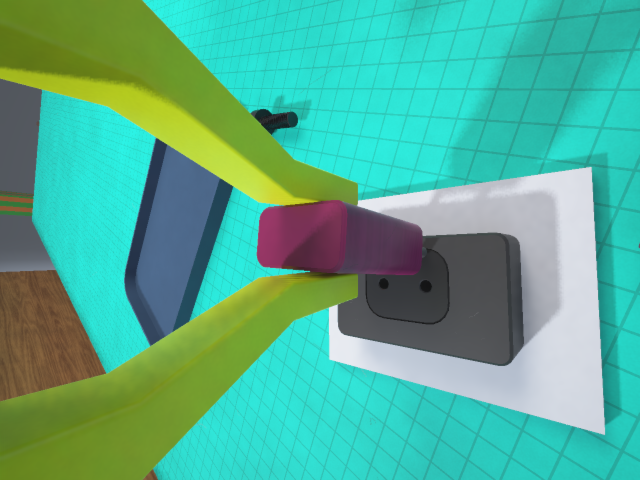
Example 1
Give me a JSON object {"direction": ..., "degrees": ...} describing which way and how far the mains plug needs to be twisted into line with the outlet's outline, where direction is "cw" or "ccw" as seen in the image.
{"direction": "ccw", "degrees": 2}
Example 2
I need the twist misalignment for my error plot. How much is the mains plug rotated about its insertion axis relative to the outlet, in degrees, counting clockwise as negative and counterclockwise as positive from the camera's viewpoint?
-2°
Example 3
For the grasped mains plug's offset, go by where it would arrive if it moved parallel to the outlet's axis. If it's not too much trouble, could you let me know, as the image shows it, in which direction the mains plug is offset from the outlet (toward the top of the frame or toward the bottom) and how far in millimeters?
Toward the top of the frame, 13.9 mm
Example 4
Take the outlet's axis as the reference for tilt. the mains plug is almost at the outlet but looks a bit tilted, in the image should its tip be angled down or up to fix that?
its tip should be angled up.
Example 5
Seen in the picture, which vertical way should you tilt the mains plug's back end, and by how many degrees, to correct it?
Down, 4°
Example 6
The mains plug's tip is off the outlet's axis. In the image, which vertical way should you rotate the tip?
Up
